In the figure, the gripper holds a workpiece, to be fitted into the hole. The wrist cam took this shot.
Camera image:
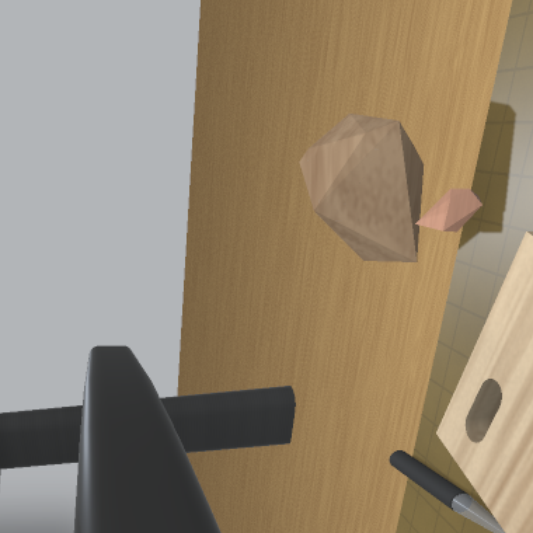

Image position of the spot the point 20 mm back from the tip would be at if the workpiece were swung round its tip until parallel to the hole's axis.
(169, 417)
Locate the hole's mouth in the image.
(482, 411)
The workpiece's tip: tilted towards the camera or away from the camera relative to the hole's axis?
towards
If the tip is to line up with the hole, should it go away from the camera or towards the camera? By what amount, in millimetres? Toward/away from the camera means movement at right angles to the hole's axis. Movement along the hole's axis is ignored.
0.2 mm away
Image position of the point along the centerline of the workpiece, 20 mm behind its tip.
(168, 426)
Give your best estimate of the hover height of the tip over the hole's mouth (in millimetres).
32.2
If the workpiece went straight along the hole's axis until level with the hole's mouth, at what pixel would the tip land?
(483, 412)
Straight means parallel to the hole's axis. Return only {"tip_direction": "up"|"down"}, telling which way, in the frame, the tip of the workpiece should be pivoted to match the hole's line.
{"tip_direction": "down"}
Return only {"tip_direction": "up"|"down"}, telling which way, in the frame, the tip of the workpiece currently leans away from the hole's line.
{"tip_direction": "up"}
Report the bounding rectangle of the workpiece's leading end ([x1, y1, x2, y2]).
[283, 385, 295, 443]
